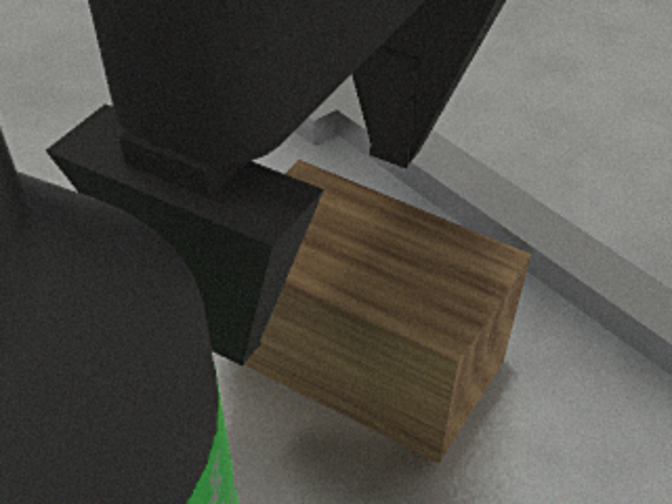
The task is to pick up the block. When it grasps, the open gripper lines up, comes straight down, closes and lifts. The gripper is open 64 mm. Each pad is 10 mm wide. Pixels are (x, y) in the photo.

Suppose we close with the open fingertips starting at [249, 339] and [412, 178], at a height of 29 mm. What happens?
It's held firmly, and lifts cleanly.
